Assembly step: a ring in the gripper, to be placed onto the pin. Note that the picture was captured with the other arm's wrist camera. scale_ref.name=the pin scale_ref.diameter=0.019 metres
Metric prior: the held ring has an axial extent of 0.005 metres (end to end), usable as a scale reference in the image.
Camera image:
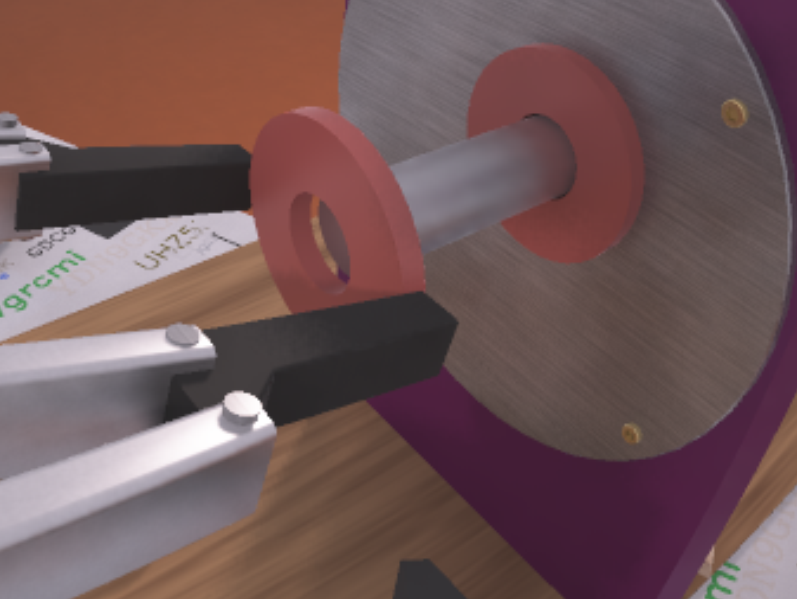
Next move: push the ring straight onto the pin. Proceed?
Yes. It's lined up and straight, so push it straight on.
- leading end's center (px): x=340, y=235
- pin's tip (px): x=346, y=233
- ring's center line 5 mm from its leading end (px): x=318, y=243
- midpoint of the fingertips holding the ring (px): x=325, y=245
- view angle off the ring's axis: 60 degrees
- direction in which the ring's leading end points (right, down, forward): [0.85, -0.32, 0.41]
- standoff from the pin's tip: 1.4 mm
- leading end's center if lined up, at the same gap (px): x=340, y=235
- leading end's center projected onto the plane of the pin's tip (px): x=346, y=233
